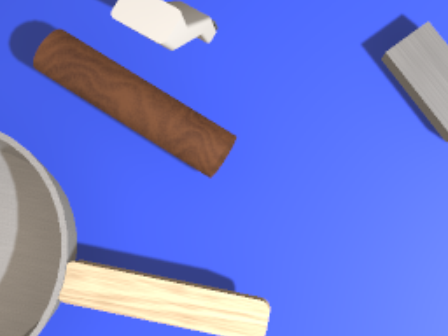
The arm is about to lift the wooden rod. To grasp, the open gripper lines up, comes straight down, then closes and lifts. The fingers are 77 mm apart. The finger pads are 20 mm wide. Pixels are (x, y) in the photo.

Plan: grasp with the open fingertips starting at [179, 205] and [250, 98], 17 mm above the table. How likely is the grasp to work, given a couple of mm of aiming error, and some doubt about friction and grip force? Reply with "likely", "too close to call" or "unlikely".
too close to call
